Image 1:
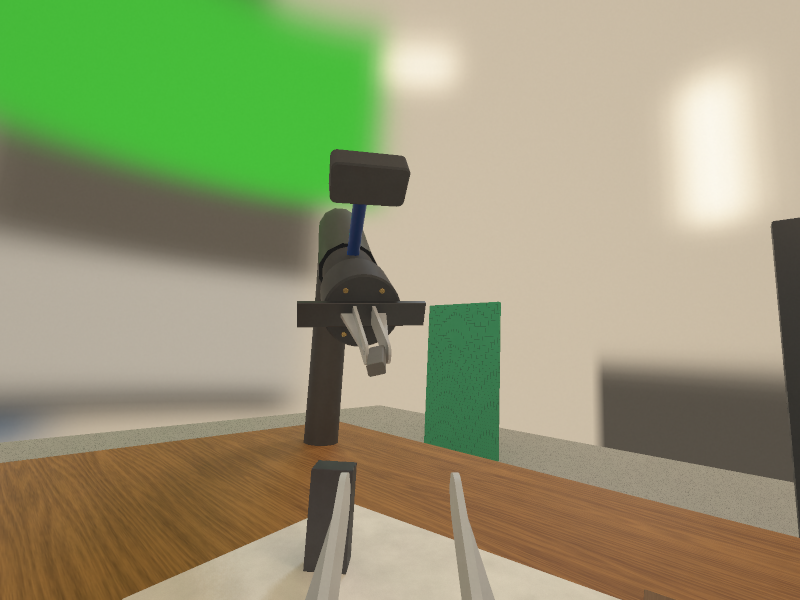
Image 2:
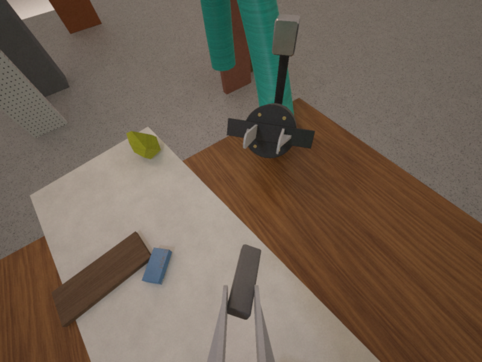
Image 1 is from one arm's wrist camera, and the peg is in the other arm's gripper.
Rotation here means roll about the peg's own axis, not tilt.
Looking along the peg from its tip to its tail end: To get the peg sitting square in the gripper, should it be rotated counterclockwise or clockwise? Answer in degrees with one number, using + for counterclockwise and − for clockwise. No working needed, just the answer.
-15
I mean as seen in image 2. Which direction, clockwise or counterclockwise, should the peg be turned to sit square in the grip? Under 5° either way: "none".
Counterclockwise
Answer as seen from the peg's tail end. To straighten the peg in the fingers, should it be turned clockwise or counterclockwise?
Counterclockwise
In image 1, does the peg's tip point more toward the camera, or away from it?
Toward
